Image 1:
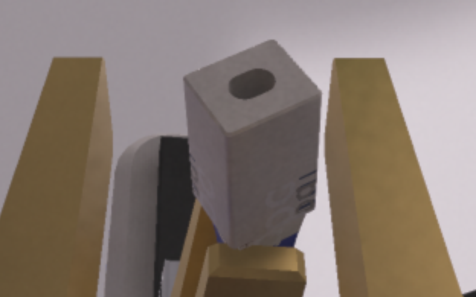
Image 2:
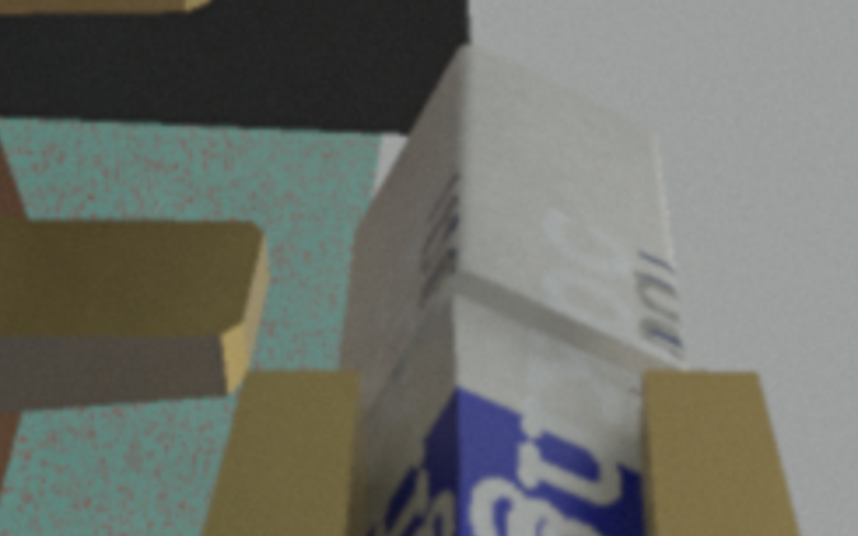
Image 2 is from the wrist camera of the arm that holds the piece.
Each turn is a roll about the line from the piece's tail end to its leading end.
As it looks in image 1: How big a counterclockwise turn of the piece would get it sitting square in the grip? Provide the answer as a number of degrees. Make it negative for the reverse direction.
-28
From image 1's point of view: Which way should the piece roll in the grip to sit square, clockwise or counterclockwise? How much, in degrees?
Clockwise, 28 degrees
